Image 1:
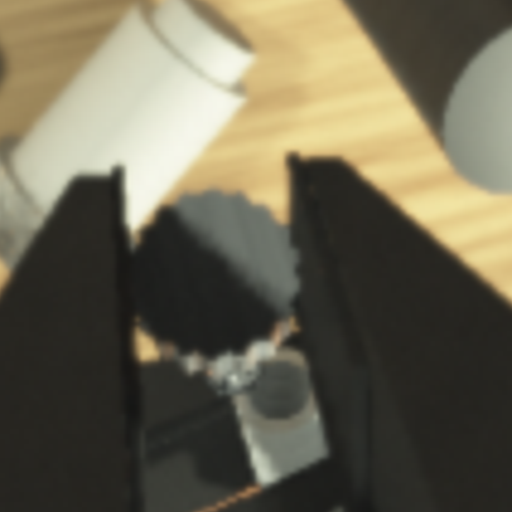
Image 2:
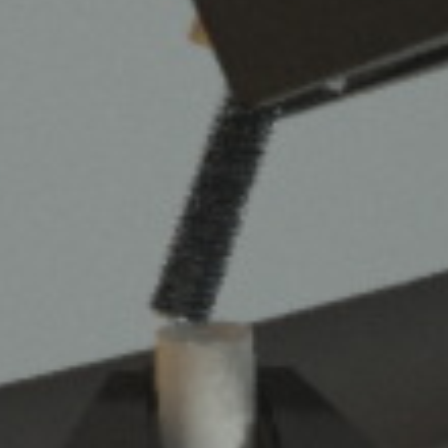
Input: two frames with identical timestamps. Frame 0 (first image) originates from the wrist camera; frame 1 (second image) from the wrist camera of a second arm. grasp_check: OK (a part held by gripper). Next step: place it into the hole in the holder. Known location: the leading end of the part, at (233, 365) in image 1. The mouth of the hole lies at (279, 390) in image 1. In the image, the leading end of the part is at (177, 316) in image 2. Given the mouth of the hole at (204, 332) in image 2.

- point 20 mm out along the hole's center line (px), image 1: (244, 263)
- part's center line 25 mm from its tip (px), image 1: (215, 286)
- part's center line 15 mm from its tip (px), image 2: (230, 161)
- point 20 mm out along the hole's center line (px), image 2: (199, 120)
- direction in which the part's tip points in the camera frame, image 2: [-0.31, 0.94, 0.12]
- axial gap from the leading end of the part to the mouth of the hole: 2 mm
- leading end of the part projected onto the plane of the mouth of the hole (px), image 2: (178, 343)
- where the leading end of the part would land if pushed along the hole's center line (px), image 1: (238, 380)
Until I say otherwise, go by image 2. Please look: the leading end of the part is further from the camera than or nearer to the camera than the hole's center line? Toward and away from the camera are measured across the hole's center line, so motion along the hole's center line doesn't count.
nearer
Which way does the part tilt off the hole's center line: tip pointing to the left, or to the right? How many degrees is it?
left, 20°
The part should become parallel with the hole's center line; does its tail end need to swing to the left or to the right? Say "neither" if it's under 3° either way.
left
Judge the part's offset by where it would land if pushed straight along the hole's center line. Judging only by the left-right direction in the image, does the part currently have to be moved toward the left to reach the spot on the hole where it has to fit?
No
